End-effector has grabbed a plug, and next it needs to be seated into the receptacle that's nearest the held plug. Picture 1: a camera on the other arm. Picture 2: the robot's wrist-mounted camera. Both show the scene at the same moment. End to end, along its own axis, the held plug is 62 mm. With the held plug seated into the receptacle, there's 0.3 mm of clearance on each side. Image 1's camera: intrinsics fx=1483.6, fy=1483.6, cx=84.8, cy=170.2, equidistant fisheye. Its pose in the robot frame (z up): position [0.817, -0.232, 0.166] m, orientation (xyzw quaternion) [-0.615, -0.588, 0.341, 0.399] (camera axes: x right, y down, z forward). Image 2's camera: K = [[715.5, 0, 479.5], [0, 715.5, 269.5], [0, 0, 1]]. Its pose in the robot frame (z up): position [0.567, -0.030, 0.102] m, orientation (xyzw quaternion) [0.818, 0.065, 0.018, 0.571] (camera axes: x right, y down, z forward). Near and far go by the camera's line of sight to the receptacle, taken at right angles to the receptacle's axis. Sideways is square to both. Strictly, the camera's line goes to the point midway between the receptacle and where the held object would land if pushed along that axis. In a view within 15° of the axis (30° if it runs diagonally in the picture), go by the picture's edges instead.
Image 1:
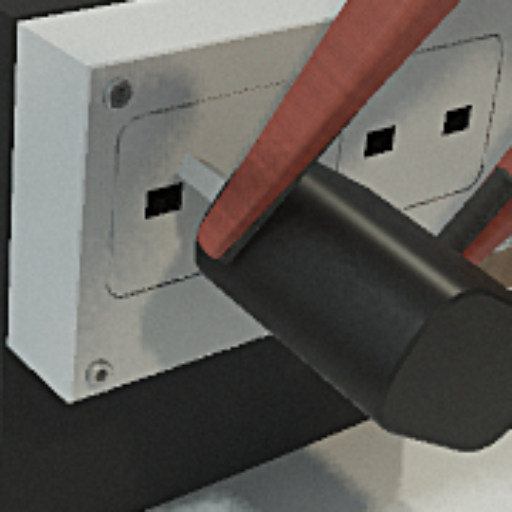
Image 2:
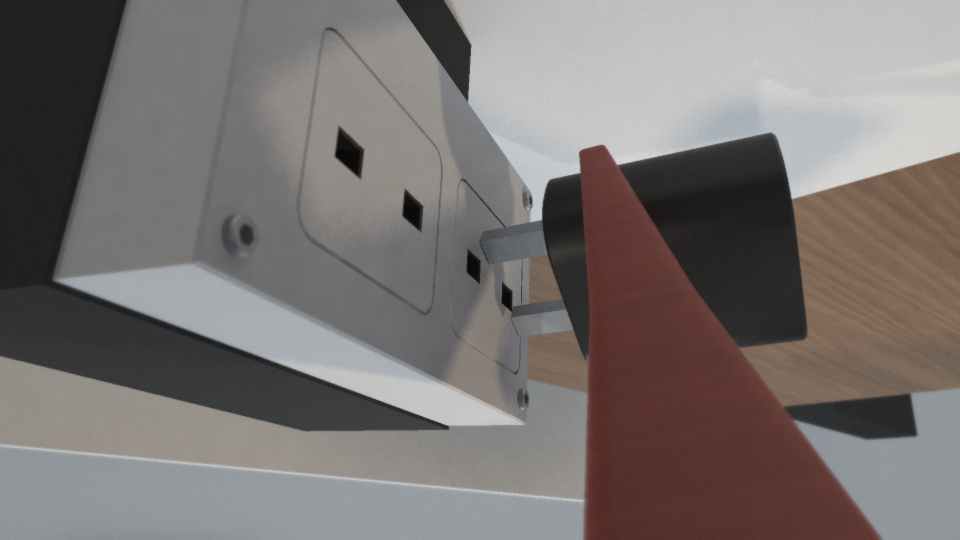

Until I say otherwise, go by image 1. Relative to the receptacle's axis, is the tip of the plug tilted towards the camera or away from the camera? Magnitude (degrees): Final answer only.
3 degrees towards

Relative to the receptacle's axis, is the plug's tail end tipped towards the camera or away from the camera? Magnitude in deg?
3 degrees away

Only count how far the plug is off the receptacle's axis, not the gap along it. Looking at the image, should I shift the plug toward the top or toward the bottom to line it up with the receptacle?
Shift it toward the bottom of the image.

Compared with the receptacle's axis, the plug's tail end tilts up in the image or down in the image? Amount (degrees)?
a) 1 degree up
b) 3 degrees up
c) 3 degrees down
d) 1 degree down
c

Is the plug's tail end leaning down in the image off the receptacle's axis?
yes

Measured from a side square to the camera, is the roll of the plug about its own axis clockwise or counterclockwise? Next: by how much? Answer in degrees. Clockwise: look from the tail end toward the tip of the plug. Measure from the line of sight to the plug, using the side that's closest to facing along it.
8 degrees counterclockwise

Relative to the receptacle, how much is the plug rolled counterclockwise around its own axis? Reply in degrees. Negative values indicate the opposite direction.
-32

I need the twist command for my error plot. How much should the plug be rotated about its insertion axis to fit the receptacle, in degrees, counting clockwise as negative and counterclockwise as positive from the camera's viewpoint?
32°
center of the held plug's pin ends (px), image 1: [229, 183]
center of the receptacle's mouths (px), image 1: [214, 186]
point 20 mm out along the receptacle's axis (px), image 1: [286, 235]
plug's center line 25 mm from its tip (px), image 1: [321, 255]
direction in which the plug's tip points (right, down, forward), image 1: [-0.55, -0.47, 0.70]
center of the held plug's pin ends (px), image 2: [499, 286]
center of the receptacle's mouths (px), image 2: [491, 282]
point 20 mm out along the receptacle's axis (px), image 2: [575, 275]
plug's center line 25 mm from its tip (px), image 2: [608, 268]
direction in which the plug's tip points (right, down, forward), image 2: [-0.93, 0.16, 0.34]
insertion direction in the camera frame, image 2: [-0.93, 0.09, 0.36]
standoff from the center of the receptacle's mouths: 2.6 mm
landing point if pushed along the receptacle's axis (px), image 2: [489, 287]
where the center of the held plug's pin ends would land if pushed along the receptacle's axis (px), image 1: [220, 177]

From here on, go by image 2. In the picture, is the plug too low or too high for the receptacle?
It's too low in the picture.
